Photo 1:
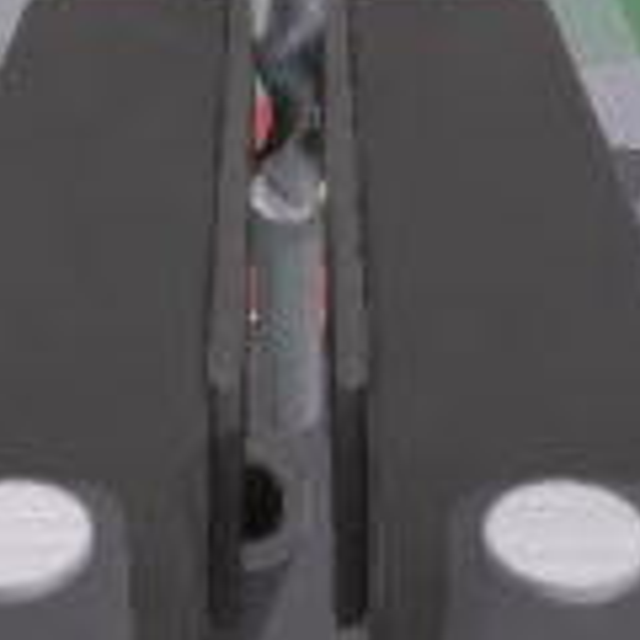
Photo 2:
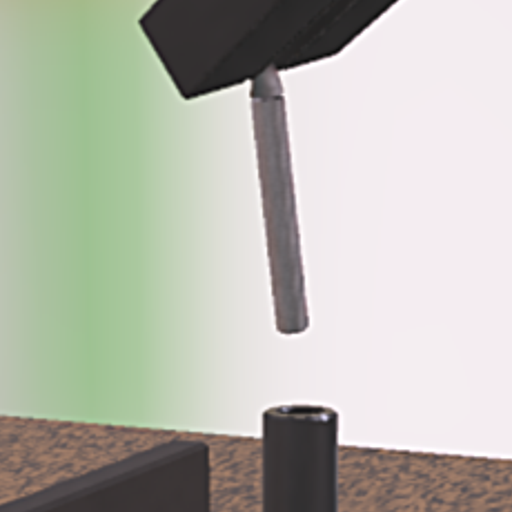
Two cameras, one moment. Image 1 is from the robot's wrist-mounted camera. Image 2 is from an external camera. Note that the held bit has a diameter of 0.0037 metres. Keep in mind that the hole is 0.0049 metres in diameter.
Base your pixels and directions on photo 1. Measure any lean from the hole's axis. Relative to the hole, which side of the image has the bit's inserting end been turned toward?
Right
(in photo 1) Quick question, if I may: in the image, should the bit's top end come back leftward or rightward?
It should come back 9° rightward.
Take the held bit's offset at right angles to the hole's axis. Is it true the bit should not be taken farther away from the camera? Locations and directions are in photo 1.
Yes
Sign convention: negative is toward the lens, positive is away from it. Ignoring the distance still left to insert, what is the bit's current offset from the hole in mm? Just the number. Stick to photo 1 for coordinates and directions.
2.3
